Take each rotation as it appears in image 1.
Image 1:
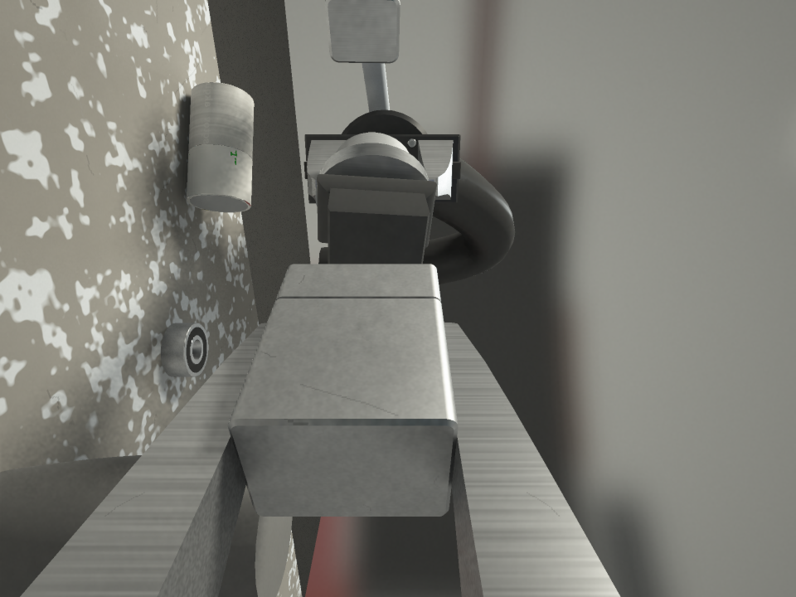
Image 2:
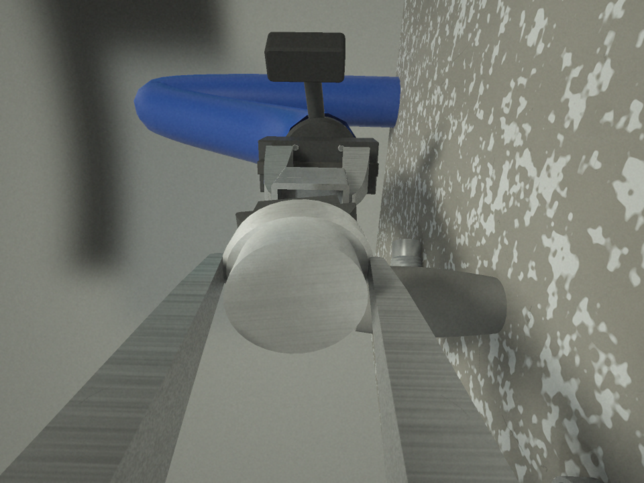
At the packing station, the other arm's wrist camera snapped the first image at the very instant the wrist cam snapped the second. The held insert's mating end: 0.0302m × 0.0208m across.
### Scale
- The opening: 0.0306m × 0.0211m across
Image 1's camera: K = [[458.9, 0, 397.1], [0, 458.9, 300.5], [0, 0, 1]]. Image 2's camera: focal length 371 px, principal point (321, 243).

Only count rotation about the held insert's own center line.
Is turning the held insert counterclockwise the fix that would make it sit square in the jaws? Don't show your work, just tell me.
yes
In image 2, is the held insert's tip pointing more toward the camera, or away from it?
away
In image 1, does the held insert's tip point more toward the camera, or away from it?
toward
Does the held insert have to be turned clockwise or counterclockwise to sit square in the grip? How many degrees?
counterclockwise, 5.1 deg
